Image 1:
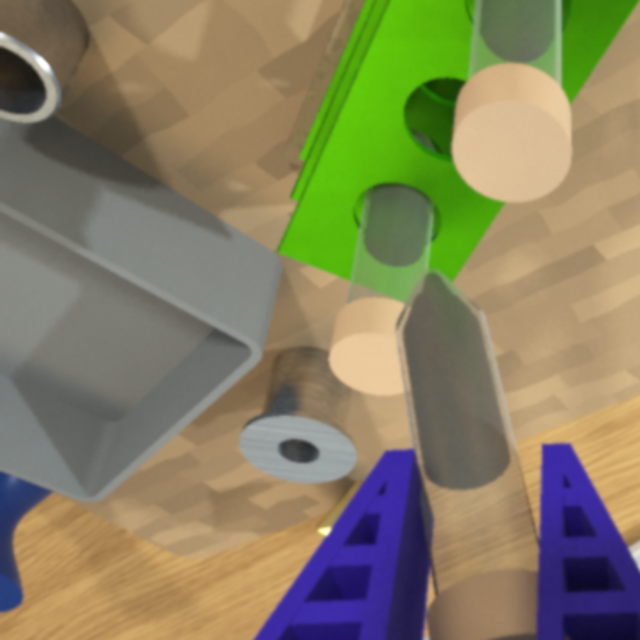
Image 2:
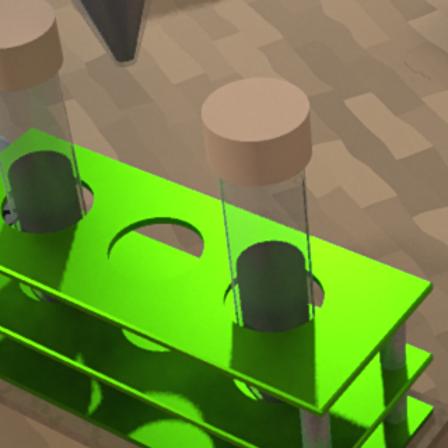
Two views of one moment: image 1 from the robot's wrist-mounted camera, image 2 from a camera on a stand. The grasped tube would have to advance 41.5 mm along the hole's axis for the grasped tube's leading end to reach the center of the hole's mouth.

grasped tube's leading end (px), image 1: [431, 276]
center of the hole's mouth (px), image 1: [451, 121]
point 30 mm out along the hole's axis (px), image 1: [440, 228]
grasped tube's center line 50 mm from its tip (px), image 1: [477, 515]
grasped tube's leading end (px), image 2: [126, 63]
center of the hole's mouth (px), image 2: [156, 248]
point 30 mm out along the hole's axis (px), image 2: [133, 116]
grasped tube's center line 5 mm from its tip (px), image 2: [120, 34]
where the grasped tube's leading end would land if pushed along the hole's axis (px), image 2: [157, 251]
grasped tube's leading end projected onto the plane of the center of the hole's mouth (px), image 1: [447, 123]

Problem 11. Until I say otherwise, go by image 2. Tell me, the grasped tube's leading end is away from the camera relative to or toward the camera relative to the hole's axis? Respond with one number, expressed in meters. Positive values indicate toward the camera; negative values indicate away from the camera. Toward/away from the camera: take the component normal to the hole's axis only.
0.0010

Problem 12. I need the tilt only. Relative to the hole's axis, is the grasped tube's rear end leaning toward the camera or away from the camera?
away

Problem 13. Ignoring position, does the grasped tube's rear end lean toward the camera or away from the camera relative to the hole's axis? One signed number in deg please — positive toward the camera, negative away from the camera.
-12

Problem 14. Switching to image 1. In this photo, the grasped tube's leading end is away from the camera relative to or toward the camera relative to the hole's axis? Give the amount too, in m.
away, 0.0006 m
